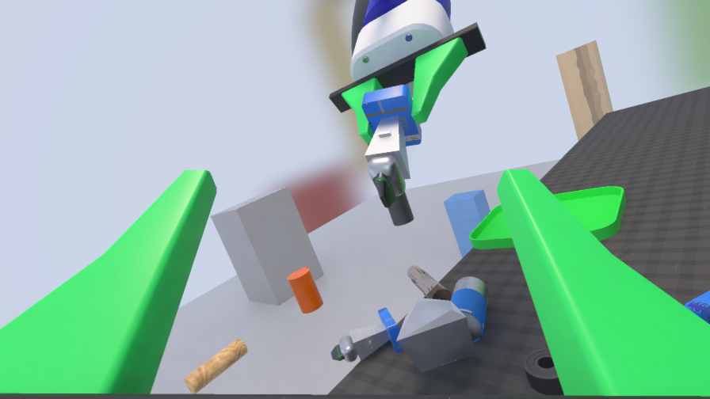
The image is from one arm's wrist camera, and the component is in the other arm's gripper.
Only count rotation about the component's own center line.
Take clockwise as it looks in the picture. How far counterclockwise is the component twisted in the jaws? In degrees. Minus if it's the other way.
-14

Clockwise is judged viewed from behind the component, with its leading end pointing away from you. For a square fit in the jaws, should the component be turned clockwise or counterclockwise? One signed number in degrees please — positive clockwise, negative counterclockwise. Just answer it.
14
